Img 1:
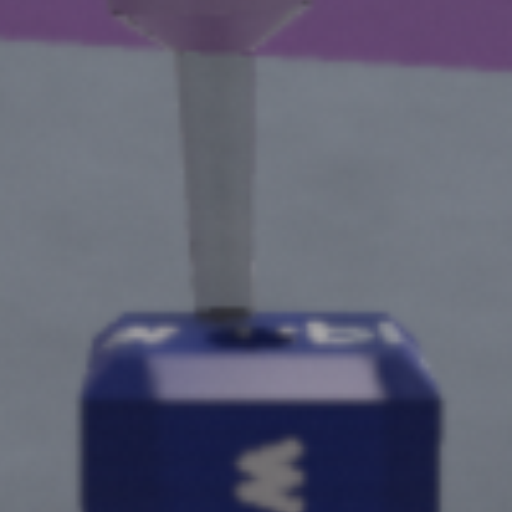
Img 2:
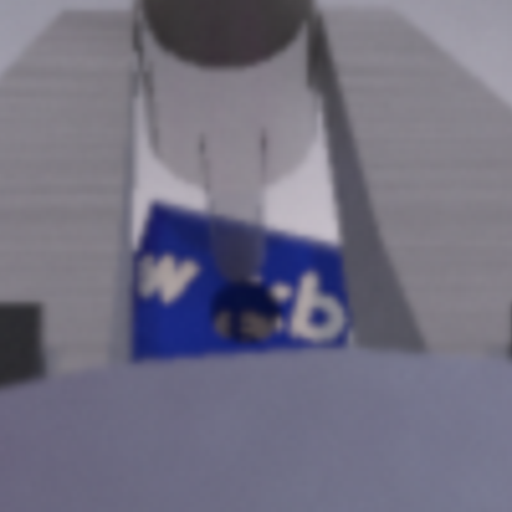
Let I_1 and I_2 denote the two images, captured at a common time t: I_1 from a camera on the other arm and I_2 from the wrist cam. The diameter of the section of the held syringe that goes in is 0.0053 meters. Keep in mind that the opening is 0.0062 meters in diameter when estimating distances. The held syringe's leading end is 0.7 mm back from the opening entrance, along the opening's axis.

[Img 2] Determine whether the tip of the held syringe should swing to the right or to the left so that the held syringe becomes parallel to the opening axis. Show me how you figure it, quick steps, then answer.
Tip at (238, 259)
30 mm back along its center line: (227, 53)
If it were straight, that would be at (246, 53)
The difference has a component of 19.0 px to the left
At about 13.09 px/mm, that's 19.0 / 13.09 = 1.5 mm
Its rear end leans asin(1.5 / 30) = 3° that way, so its tip points to the right
Answer: left

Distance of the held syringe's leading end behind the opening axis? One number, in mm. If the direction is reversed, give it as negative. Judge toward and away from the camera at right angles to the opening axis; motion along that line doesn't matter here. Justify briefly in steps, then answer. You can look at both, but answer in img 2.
Img 2: tip at (238, 259), opening at (245, 310)
Img 1: tip at (224, 314), opening at (250, 338)
Let g be the gap along the axis, d the offset away from img 2's camera, and s the offset to the right in img 2
s ≈ -0.7 mm
In img 2 it looks 4.4 mm out along the axis: 0.49 g + 0.87 d = 4.4
In img 1 it looks 1.7 mm out along the axis: 0.97 g + 0.23 d + 0.05 s = 1.7
Solving: g = 0.7 mm, d = 4.7 mm
Answer: 4.7
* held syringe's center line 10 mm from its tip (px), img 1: (218, 172)
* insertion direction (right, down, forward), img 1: [0.00, 0.96, 0.27]
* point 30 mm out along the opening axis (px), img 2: (254, 109)
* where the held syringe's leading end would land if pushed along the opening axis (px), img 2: (238, 263)
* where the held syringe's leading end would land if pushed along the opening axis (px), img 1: (224, 324)

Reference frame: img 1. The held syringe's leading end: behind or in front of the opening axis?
behind

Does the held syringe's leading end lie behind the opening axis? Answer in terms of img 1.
yes

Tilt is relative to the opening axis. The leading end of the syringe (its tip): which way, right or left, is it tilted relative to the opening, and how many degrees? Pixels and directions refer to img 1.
Right, 3°

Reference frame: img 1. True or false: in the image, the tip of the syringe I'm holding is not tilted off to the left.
True
